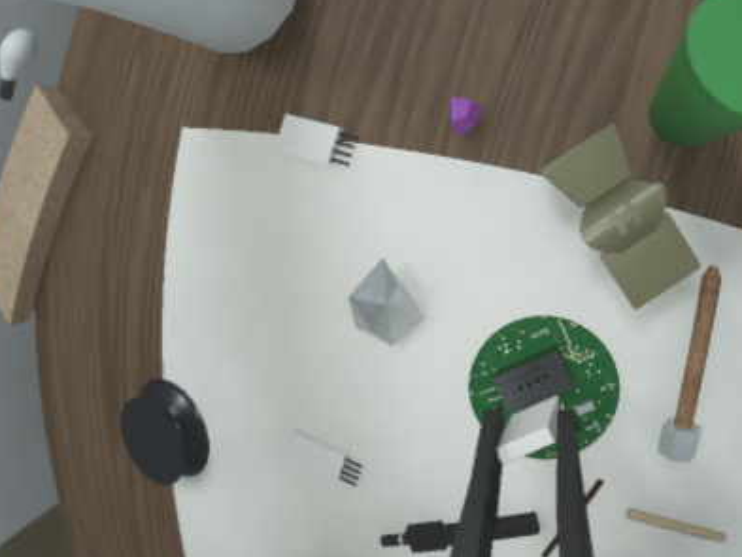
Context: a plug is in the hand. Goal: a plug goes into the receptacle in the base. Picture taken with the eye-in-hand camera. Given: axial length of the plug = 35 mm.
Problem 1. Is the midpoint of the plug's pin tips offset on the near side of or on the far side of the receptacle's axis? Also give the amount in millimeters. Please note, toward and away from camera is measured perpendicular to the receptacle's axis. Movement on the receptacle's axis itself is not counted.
near side, 3 mm

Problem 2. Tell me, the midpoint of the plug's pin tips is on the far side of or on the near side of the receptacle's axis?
near side

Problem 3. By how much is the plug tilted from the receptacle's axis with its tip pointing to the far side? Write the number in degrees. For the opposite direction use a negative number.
1.3

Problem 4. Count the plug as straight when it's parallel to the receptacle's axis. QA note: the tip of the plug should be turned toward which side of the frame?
Left

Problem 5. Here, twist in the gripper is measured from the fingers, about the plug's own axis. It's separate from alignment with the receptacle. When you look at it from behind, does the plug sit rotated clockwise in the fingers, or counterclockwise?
counterclockwise

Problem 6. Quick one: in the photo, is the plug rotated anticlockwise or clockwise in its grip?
It's rotated anticlockwise in its grip.
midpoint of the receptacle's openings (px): (533,382)
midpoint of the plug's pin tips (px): (541,402)
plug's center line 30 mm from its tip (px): (527,439)
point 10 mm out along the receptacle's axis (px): (531,391)
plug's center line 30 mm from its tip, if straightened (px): (536,443)
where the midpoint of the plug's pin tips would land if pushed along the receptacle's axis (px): (545,377)
